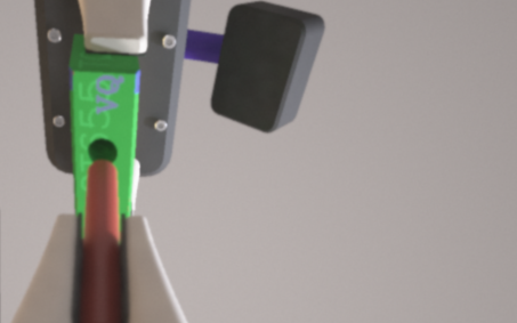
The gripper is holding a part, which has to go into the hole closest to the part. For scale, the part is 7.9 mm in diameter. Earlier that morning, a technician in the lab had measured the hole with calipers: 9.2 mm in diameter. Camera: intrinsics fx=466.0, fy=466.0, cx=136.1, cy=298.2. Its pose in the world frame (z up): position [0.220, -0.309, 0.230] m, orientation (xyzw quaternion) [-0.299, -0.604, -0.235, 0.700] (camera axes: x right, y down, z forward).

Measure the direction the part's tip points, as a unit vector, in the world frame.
[-0.99, 0.00, 0.11]
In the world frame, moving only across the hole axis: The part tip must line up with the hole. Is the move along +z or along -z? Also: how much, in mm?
-z, 0.3 mm
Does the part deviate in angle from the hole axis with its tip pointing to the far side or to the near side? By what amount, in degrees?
0°
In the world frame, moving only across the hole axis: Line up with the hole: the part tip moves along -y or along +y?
+y
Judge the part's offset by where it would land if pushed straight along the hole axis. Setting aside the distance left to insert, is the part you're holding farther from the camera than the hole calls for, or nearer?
Nearer
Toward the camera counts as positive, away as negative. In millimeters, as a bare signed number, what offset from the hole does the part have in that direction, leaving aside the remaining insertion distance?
3.5
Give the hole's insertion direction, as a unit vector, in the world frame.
[-0.99, 0.00, 0.11]
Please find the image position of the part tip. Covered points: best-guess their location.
[102, 171]
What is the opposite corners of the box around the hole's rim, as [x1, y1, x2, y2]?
[87, 138, 117, 166]
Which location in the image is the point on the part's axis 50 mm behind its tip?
[100, 304]
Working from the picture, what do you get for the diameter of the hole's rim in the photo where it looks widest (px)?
31 px
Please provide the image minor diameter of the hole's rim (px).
28 px
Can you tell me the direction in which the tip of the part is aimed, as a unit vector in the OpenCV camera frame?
[-0.05, -0.70, 0.71]
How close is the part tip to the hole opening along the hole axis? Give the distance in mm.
17.4 mm
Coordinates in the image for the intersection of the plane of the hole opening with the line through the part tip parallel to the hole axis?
[102, 141]
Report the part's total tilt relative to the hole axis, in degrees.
0°
